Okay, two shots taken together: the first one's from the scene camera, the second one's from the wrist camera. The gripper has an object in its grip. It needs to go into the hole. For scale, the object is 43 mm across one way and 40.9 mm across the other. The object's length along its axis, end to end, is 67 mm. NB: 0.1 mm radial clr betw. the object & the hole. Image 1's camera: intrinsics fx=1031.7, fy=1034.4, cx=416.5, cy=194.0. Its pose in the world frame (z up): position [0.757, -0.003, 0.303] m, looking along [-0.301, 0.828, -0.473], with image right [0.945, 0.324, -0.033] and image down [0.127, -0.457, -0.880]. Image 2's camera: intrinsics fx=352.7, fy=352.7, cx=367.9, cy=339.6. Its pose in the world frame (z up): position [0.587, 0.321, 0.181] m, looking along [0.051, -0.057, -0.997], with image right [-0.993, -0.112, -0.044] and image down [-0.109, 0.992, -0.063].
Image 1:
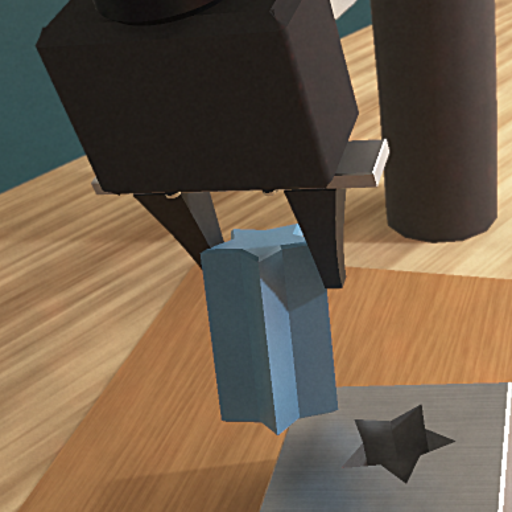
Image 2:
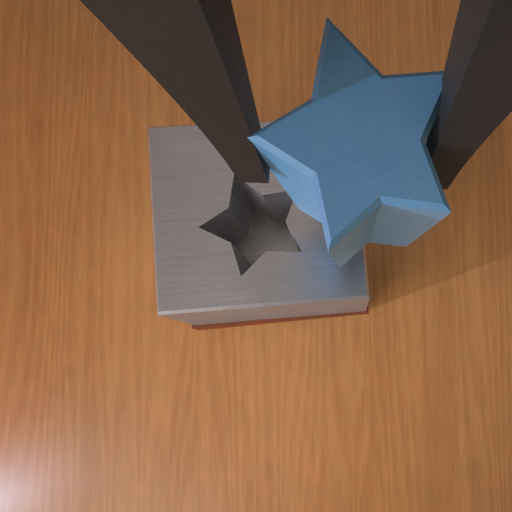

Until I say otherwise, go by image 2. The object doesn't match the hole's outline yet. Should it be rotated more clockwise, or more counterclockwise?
It should be rotated more counterclockwise.

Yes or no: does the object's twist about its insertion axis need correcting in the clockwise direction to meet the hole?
No

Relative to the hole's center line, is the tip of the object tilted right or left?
right

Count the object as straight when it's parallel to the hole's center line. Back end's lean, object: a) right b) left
b

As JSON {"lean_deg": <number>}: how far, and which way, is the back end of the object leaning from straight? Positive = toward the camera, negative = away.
{"lean_deg": 12}

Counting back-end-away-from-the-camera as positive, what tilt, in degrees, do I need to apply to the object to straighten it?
12 degrees
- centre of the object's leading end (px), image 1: (281, 409)
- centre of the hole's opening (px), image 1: (395, 442)
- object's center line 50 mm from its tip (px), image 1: (267, 284)
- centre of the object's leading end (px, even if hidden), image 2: (358, 210)
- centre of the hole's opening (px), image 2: (254, 223)
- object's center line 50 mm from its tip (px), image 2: (361, 167)
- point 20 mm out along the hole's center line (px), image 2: (240, 201)
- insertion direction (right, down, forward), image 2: [-0.06, 0.07, 1.00]
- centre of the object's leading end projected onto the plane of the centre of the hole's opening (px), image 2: (357, 224)
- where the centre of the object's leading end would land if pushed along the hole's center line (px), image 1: (288, 437)
